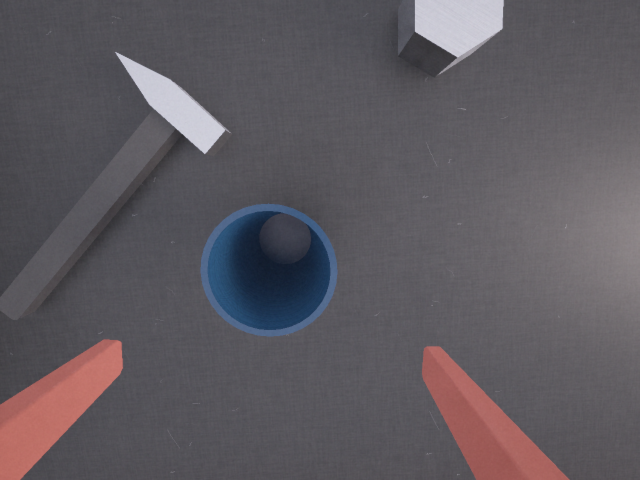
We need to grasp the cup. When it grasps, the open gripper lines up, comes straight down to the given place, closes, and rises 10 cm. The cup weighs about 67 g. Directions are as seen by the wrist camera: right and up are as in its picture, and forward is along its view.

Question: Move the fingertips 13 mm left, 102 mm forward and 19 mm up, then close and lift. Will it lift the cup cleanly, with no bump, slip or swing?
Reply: Yes.

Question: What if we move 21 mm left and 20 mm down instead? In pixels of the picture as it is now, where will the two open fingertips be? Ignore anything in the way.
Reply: (52, 420) and (354, 424)

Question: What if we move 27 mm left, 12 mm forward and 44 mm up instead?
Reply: (62, 212) and (333, 220)
